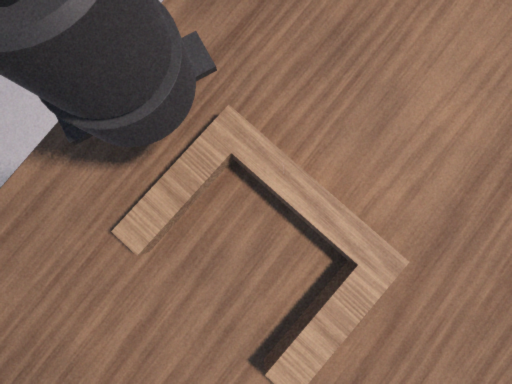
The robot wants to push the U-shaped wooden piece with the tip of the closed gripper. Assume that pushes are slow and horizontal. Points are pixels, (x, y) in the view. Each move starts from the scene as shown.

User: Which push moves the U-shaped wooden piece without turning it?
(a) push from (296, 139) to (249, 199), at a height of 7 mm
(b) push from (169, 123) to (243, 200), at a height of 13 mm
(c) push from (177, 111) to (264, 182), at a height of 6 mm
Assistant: (b)
